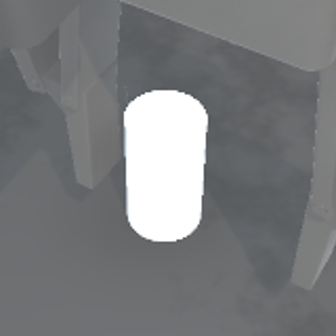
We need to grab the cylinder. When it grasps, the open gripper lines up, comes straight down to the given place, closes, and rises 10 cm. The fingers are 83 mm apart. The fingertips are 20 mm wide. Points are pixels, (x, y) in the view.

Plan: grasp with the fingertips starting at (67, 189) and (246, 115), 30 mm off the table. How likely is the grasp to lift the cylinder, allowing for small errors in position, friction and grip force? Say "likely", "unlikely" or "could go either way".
likely
